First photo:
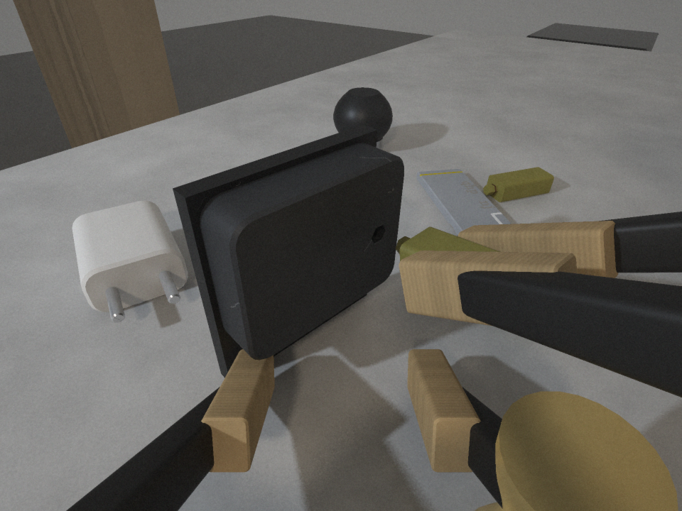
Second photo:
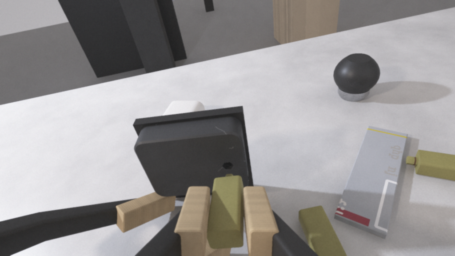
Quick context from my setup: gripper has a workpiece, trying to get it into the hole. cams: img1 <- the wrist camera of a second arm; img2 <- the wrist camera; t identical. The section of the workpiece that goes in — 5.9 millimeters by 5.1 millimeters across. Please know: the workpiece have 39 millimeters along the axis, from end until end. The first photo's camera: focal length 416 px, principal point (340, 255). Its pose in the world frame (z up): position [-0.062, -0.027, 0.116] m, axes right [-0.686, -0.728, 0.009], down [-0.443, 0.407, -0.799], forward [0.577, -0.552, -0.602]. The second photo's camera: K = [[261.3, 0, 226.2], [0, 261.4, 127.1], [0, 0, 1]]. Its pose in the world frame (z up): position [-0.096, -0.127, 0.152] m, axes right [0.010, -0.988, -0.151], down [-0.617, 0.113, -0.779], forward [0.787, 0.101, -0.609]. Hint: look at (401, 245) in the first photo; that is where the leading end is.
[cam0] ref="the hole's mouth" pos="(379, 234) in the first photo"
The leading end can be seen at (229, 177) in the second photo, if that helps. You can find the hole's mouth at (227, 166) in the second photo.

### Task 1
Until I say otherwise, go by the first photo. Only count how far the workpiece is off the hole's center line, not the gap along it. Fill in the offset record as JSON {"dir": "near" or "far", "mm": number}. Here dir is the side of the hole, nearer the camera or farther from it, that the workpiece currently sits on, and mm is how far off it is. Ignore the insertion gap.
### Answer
{"dir": "far", "mm": 1}
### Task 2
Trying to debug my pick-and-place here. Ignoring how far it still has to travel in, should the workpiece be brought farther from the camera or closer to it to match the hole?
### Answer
Closer
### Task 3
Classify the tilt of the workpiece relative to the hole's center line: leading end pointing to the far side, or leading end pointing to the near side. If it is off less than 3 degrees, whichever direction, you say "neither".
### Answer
Far side
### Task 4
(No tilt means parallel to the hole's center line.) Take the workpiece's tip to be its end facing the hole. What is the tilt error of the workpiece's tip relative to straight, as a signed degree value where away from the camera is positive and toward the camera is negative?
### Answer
+7°
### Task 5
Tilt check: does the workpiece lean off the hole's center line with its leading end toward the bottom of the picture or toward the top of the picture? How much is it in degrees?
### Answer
5 degrees down
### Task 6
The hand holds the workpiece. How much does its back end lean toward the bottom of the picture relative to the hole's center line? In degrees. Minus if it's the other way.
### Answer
-5
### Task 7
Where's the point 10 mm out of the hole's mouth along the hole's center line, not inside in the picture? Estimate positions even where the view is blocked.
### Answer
(403, 248)
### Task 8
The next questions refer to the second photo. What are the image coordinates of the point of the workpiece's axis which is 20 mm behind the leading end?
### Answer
(227, 204)
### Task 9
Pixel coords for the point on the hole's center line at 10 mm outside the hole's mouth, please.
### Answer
(227, 179)
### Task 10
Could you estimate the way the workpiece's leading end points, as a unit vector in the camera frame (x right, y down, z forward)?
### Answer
[0.06, -0.50, 0.86]
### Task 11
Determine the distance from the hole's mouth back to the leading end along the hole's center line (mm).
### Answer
8
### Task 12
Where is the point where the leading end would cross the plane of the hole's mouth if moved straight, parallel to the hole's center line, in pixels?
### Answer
(229, 166)
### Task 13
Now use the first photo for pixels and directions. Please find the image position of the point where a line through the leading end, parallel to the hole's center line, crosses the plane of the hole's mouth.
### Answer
(381, 233)
